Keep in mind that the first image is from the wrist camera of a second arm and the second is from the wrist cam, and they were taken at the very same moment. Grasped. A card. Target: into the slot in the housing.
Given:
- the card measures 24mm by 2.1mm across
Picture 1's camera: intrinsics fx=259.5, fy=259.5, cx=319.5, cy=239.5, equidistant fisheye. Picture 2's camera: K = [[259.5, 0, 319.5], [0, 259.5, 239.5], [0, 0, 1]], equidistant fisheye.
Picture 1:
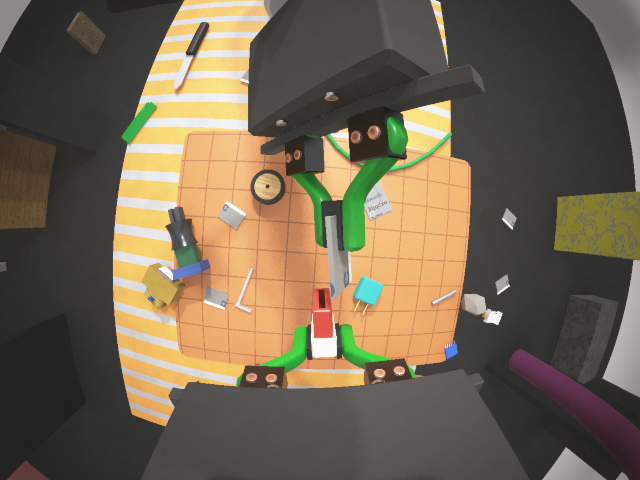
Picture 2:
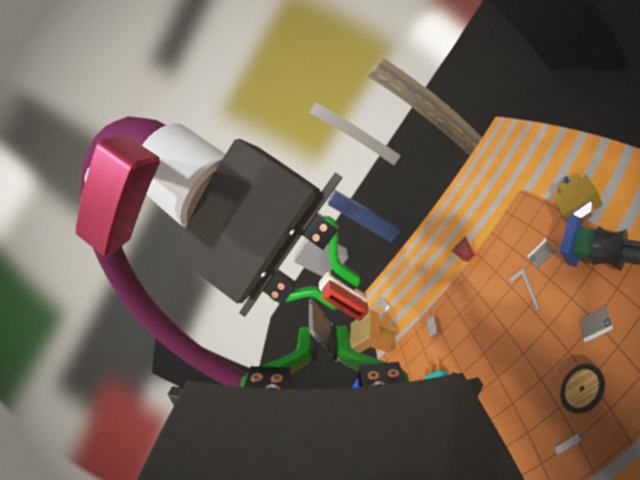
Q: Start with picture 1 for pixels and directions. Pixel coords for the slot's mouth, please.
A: (321, 298)

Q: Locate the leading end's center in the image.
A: (342, 289)

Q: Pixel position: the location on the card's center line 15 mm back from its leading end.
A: (340, 255)

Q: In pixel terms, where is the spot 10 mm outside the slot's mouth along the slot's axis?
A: (320, 278)

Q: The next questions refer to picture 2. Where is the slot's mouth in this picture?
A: (345, 305)

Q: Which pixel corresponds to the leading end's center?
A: (321, 313)

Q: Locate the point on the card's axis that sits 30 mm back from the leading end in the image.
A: (324, 344)

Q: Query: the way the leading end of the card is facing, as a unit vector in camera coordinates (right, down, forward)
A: [-0.04, -0.26, 0.97]

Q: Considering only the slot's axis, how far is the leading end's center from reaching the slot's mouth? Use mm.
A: 8 mm

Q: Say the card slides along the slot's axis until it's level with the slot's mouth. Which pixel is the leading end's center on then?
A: (321, 306)

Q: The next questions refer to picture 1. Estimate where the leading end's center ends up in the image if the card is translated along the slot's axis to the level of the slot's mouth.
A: (342, 306)

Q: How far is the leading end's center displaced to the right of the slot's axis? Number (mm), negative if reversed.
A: 10

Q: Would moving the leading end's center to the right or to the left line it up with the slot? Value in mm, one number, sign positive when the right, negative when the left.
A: -10

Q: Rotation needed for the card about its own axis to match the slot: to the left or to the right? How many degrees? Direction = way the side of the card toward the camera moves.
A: right, 22°

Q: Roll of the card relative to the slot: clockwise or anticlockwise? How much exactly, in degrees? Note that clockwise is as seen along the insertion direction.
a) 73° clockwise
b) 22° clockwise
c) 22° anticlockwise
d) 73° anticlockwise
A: b

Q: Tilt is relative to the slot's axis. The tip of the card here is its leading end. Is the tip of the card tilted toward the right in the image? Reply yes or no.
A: yes

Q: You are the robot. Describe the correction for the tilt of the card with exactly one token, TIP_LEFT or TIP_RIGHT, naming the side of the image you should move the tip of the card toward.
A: TIP_LEFT

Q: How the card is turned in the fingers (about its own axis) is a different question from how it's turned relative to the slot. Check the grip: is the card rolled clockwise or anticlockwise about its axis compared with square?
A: anticlockwise

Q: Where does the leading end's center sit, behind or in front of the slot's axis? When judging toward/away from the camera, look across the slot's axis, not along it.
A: in front
